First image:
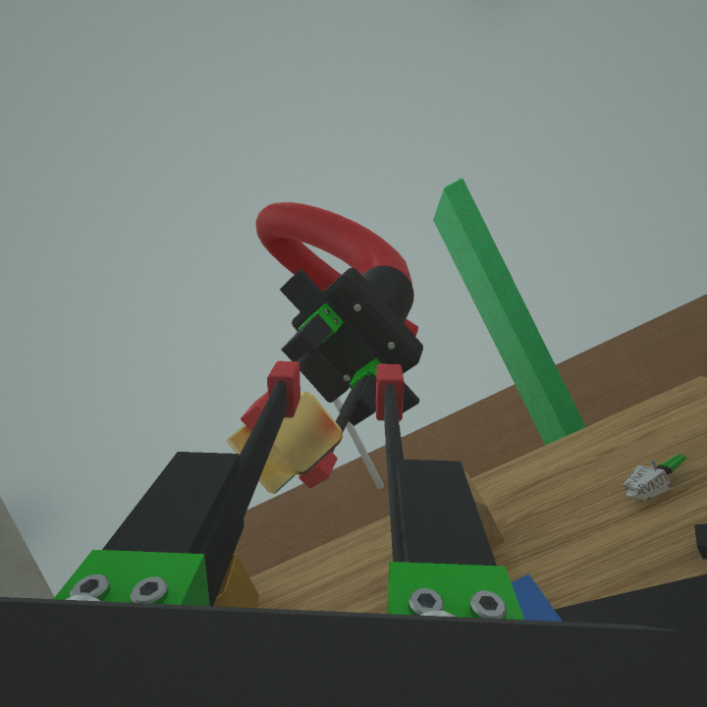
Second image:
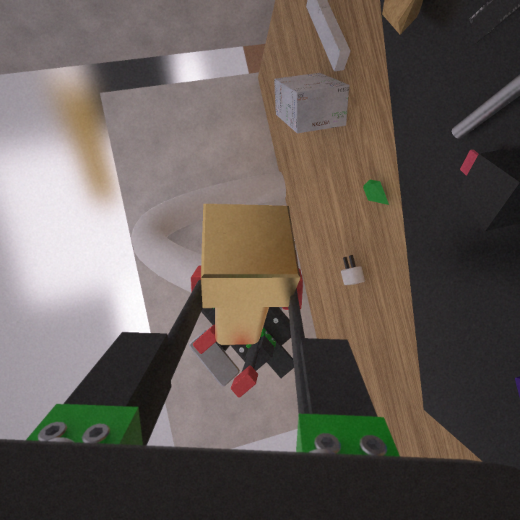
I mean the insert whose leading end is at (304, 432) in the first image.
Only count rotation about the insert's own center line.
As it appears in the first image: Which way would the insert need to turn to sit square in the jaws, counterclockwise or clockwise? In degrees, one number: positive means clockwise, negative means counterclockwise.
-6
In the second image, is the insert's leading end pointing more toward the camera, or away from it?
away
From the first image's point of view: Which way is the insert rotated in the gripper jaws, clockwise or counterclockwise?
clockwise
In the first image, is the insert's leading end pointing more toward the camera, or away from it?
toward
